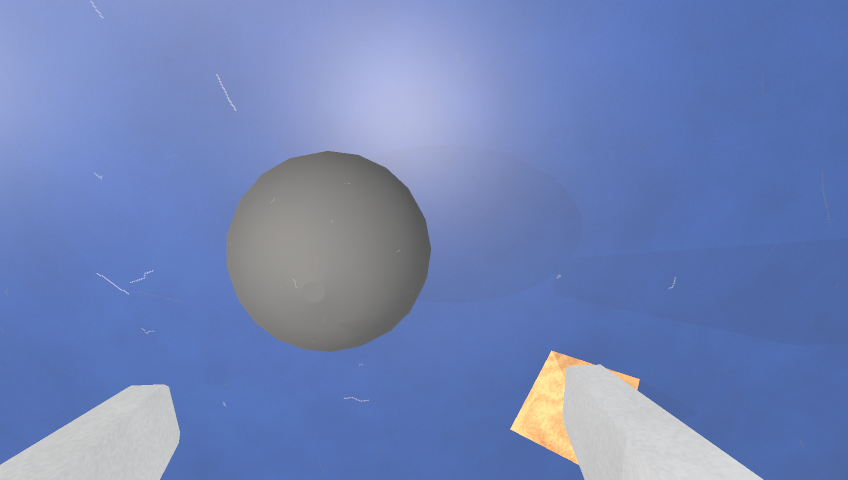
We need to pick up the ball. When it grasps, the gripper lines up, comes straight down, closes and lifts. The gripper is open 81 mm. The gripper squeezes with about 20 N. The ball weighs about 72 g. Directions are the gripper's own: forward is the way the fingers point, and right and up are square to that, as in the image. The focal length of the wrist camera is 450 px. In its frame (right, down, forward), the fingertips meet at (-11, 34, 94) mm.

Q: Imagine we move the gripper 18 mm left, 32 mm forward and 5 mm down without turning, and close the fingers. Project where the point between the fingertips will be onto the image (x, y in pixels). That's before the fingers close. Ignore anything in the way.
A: (317, 344)

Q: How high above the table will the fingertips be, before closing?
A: 54 mm

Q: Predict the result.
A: It slips out of the fingers as they lift.

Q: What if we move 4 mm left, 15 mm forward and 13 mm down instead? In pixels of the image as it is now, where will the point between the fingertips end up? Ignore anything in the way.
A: (364, 404)

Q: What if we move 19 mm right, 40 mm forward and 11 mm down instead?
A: (447, 342)

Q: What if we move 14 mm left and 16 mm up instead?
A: (295, 334)

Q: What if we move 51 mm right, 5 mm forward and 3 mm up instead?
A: (603, 364)
